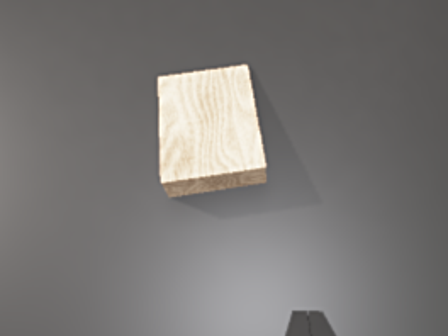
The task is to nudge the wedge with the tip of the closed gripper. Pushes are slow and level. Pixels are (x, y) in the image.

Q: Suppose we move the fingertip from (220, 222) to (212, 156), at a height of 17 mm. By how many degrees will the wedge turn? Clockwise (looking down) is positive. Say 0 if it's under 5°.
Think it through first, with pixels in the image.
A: In the image, it goes mostly up.
The center of mass is at (210, 137). Projected to the push's height, it's at (208, 129).
The push's line passes through the center of mass.
Pushing up, through the center of mass, slides it with almost no turn.
Answer: 0
